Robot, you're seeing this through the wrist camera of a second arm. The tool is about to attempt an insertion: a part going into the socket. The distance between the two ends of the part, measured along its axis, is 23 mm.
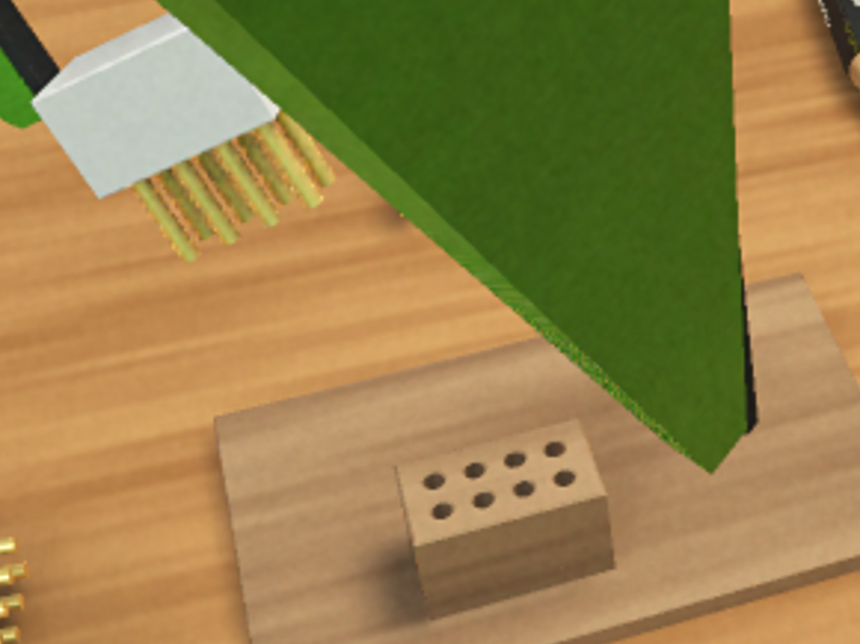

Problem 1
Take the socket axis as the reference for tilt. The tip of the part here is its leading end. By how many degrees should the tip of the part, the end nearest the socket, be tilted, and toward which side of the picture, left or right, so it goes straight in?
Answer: 20° to the left

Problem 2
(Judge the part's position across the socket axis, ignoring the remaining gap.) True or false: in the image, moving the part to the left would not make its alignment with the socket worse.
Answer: False

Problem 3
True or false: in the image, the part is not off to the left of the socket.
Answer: False

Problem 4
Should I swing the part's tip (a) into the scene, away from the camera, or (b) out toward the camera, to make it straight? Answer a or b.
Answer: a

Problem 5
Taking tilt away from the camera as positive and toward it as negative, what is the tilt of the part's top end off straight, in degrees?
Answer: +22°

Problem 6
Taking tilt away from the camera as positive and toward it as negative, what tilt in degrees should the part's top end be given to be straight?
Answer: -22°
